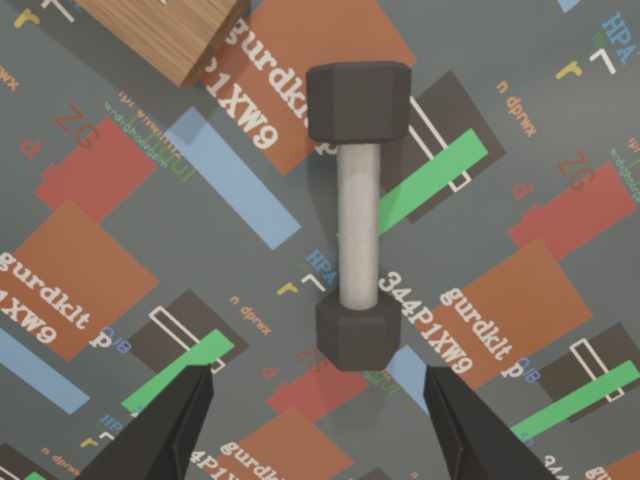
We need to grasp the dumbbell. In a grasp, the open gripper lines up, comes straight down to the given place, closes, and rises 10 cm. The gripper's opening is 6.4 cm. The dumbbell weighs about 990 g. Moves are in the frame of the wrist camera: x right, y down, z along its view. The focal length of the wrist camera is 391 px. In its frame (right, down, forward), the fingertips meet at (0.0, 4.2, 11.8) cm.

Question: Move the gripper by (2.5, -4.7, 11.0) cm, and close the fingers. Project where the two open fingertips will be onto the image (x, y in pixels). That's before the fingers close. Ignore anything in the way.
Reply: (307, 231) and (417, 232)

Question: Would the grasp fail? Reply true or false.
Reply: true

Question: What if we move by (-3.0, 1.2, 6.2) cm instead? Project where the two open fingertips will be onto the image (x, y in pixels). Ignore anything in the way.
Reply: (184, 357) and (323, 358)

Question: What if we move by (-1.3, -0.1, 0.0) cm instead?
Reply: (169, 376) and (381, 377)
